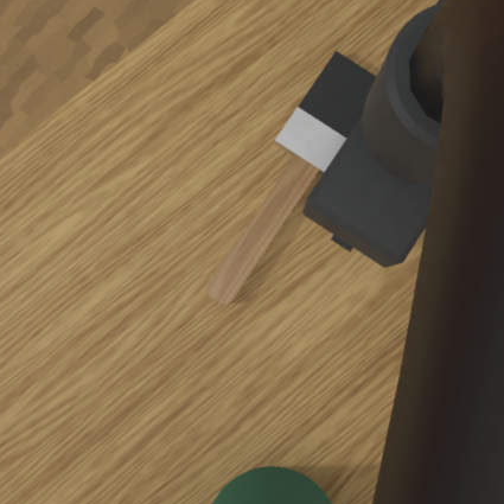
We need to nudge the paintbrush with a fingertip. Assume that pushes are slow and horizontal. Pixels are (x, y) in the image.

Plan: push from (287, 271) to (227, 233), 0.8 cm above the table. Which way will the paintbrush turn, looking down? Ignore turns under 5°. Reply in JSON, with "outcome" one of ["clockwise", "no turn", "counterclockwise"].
{"outcome": "clockwise"}
